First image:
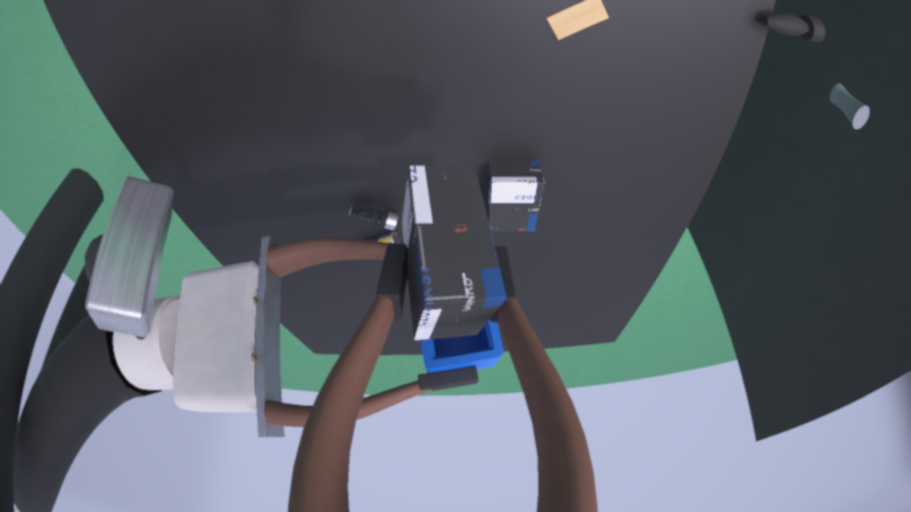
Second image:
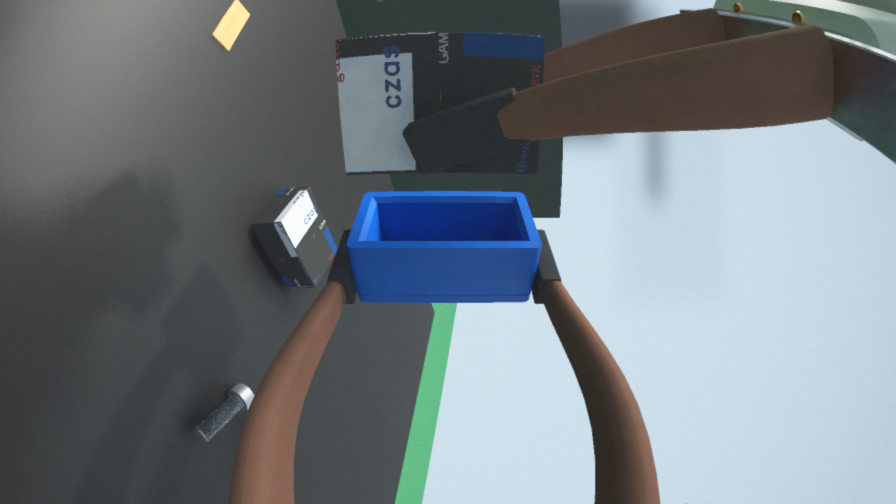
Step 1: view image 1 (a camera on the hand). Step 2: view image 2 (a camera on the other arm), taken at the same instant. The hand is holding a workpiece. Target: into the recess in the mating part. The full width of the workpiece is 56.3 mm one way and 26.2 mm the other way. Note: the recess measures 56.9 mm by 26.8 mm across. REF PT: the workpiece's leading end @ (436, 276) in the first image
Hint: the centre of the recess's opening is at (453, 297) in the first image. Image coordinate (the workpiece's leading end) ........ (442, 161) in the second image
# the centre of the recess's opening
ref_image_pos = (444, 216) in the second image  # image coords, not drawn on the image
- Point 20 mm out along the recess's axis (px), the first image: (453, 281)
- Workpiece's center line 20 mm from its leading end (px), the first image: (444, 254)
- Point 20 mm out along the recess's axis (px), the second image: (444, 168)
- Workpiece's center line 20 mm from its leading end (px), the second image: (441, 100)
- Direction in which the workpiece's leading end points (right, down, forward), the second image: [0.01, 0.86, 0.50]
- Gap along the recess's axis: 26 mm
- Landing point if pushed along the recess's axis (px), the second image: (442, 227)
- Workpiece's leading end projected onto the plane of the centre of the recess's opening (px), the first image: (437, 298)
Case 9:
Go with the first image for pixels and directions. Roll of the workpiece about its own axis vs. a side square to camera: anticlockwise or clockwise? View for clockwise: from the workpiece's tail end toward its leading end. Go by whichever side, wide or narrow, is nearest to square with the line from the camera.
Anticlockwise
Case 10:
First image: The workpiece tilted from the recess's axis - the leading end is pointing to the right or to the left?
Left
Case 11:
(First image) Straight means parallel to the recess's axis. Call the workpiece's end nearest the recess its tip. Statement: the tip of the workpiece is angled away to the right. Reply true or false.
false
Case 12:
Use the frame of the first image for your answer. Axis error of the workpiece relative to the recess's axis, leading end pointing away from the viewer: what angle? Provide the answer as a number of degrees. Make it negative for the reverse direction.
-2.2
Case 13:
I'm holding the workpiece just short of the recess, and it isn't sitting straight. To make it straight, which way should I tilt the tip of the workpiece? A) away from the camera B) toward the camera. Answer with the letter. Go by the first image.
A
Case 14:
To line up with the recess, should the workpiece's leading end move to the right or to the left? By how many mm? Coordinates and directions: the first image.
8 mm right
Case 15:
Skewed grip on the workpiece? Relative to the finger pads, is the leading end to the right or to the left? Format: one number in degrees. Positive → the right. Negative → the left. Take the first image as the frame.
-9.1
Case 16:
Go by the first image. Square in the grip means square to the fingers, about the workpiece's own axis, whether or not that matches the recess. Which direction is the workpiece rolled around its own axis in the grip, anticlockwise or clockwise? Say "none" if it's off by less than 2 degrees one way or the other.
Anticlockwise
